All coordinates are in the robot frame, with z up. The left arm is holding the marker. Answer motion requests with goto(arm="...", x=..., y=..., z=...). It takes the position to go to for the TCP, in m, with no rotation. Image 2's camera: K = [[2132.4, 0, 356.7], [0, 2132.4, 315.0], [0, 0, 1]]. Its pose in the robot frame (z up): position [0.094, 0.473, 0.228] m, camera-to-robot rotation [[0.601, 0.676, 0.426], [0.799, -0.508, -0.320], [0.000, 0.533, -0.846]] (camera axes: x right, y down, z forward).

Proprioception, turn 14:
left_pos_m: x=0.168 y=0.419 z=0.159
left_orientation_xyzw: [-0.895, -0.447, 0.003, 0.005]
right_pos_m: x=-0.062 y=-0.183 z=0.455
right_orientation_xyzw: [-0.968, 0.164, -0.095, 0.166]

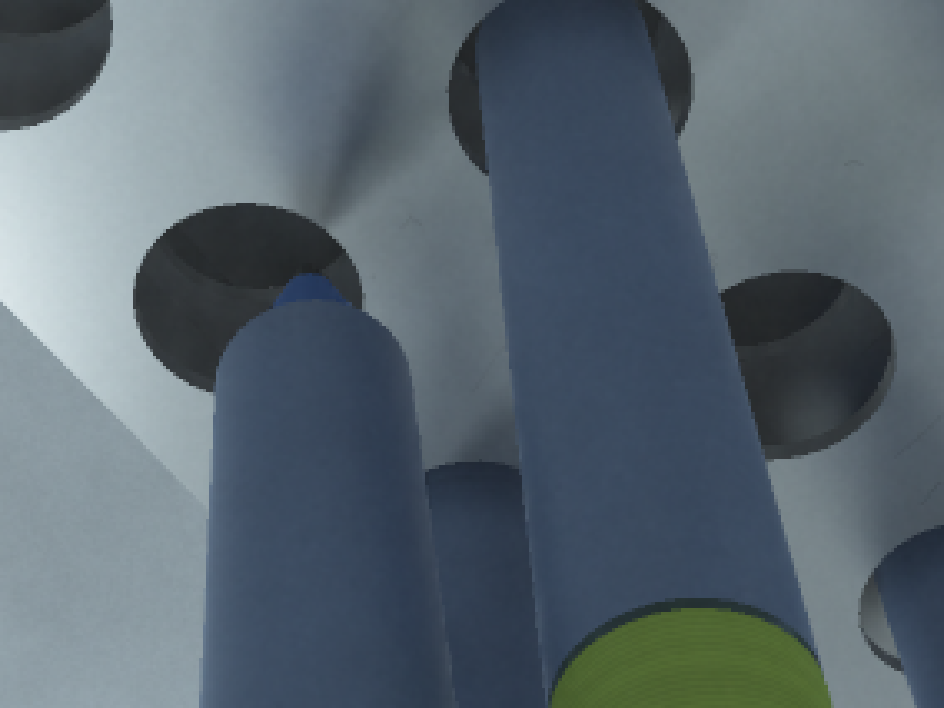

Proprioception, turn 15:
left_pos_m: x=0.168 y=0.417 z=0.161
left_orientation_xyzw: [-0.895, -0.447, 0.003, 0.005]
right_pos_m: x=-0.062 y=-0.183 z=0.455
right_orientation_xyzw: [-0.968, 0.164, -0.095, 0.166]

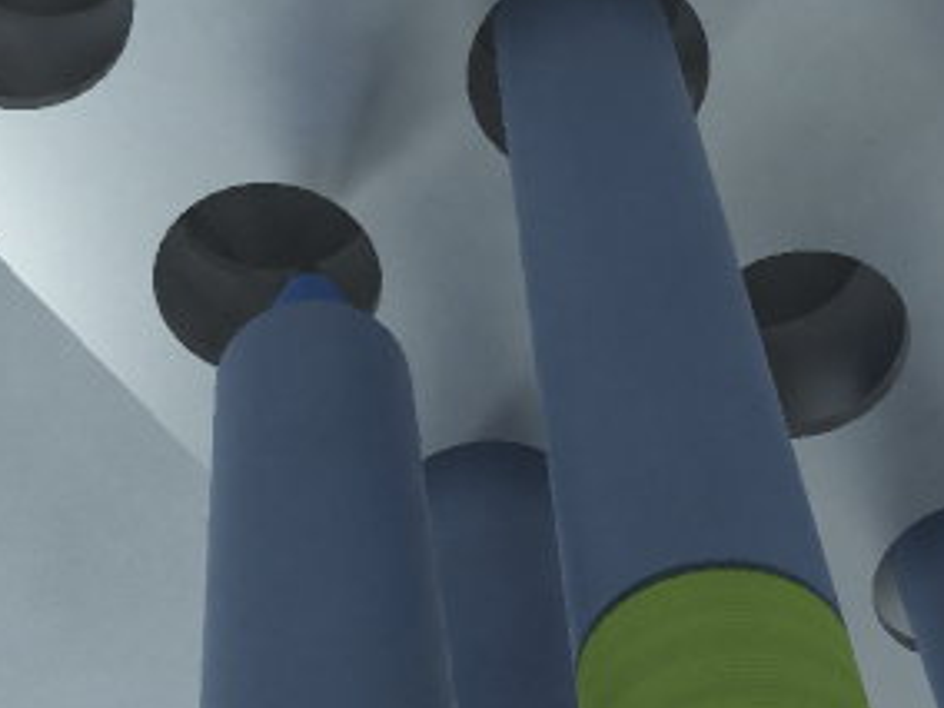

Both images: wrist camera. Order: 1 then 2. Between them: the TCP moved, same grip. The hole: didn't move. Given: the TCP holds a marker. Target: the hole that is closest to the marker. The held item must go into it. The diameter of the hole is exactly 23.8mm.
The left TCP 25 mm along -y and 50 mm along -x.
goto(arm="left", x=0.118, y=0.392, z=0.161)
